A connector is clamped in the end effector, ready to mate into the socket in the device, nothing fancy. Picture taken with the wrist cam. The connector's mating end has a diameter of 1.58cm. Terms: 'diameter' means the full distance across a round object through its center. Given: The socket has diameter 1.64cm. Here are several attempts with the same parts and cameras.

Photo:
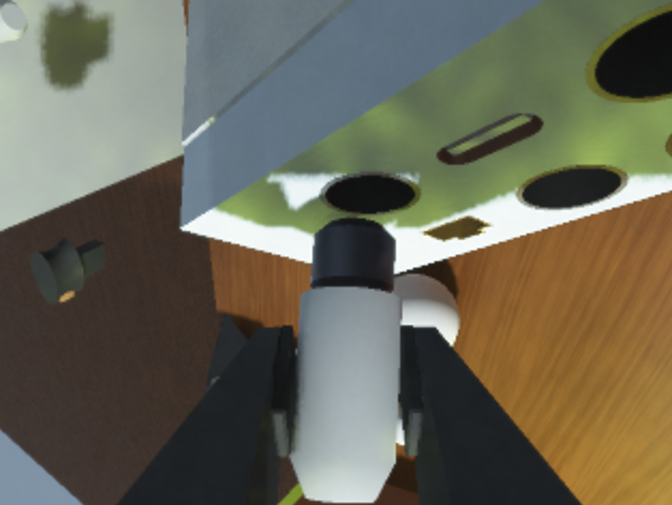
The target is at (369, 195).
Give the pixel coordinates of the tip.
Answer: (355, 228)
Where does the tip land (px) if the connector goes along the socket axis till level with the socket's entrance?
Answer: (355, 207)
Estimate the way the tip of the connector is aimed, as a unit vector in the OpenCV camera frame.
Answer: [0.06, -0.99, 0.14]
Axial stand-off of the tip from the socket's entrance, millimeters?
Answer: 4.2 mm

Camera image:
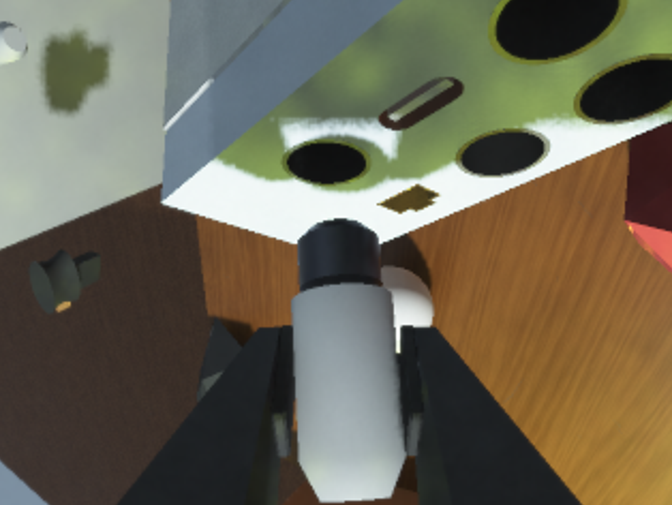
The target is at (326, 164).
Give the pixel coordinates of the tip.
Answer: (337, 230)
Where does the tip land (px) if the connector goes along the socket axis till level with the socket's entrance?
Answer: (336, 152)
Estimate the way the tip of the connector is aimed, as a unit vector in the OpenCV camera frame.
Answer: [-0.07, -0.98, 0.20]
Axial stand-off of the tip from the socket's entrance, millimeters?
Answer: 16.6 mm

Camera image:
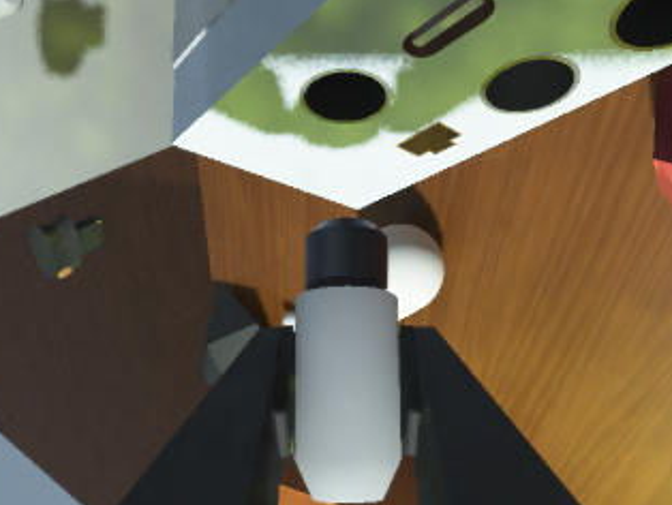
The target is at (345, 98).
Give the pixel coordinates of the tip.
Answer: (346, 228)
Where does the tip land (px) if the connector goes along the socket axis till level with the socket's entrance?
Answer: (345, 98)
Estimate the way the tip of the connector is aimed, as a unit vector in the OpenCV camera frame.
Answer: [-0.01, -0.99, 0.15]
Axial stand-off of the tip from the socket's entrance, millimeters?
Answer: 27.0 mm

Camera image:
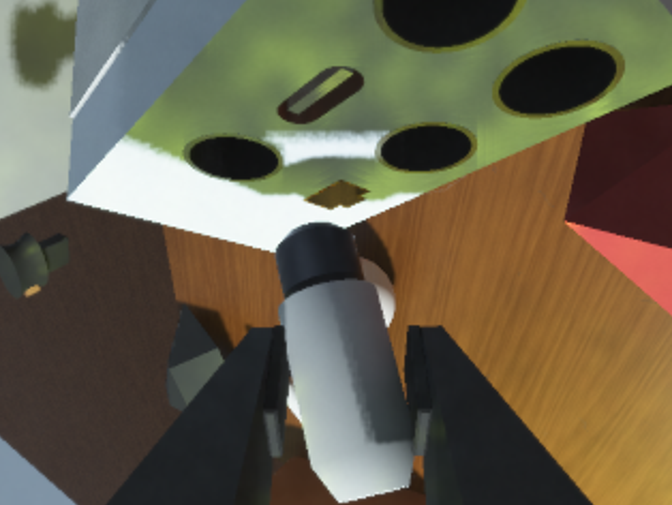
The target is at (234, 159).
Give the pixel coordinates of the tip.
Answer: (311, 236)
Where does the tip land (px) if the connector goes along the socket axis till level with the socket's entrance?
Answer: (312, 175)
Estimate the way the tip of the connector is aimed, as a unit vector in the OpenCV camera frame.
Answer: [-0.23, -0.94, 0.25]
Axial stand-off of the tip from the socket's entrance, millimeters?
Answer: 12.5 mm

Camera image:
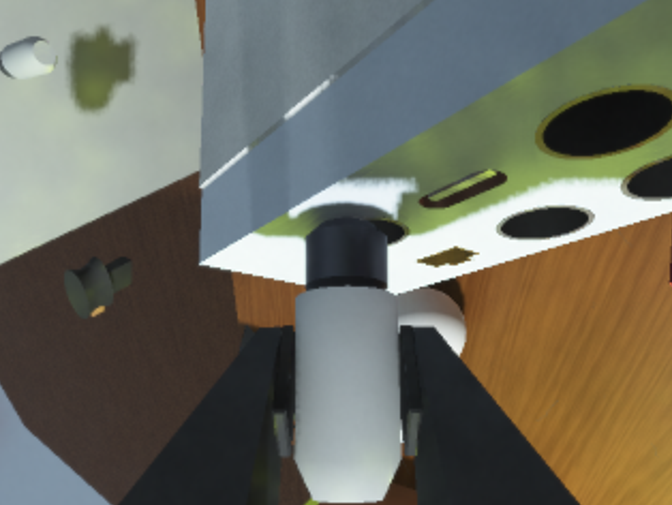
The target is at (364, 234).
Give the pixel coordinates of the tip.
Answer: (346, 228)
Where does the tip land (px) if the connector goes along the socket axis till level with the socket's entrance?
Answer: (346, 219)
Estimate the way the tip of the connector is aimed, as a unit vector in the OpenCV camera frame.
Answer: [-0.01, -0.99, 0.15]
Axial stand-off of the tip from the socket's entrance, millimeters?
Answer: 2.0 mm

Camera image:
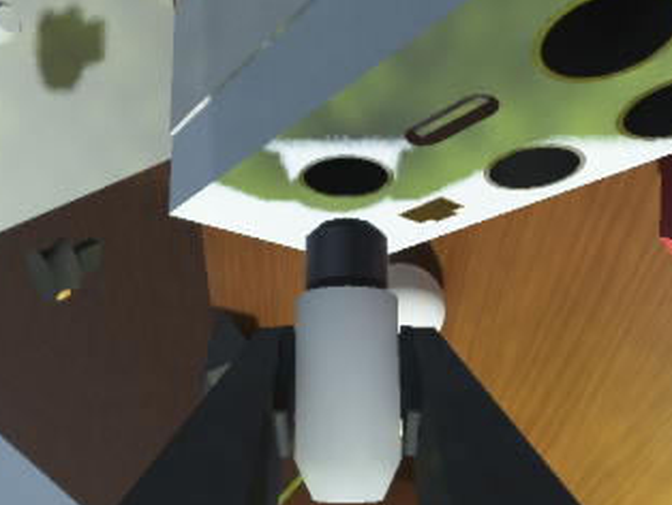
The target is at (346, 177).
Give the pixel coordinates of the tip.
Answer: (346, 228)
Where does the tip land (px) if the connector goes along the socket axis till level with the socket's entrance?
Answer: (346, 177)
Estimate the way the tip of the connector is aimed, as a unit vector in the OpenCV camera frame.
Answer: [-0.01, -0.99, 0.15]
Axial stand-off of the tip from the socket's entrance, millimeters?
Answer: 10.3 mm
